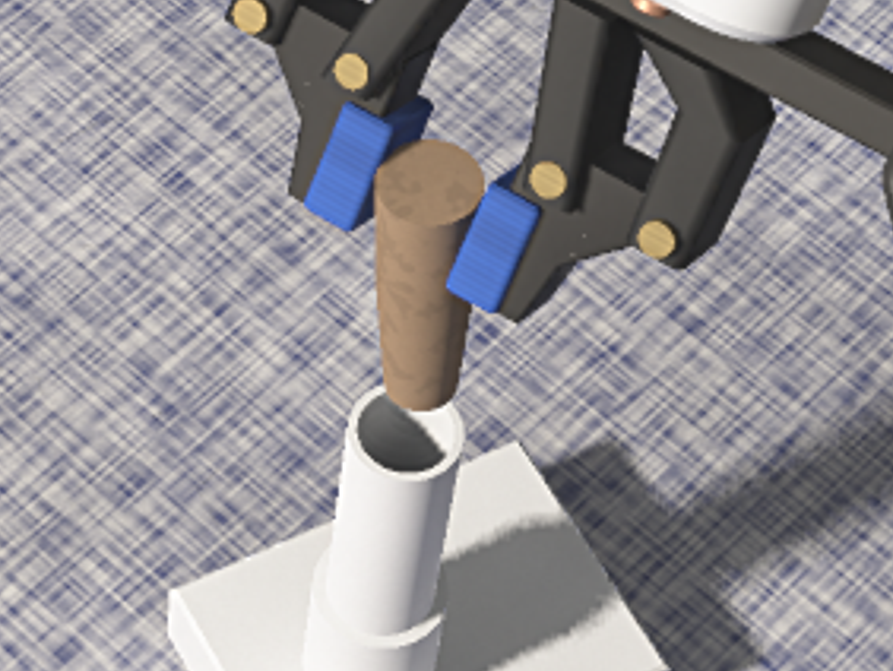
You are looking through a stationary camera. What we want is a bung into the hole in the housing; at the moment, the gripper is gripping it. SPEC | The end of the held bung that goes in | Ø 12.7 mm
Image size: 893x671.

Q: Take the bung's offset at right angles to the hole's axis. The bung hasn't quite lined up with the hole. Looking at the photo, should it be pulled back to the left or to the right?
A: It should be pulled back to the left.
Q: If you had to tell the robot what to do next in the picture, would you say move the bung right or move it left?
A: I'd say move it left.
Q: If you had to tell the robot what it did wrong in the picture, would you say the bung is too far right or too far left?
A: I'd say it's too far right.
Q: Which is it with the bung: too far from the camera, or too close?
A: Too close to the camera, 4.5 mm.
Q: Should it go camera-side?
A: No.
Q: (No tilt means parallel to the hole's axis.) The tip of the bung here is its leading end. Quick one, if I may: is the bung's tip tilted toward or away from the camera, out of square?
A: Toward
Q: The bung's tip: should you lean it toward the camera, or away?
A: away
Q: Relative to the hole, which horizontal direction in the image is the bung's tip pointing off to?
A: Right
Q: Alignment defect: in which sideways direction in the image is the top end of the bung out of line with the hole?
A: Left
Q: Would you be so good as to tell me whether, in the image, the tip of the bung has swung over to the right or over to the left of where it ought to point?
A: It has swung 4° over to the right.
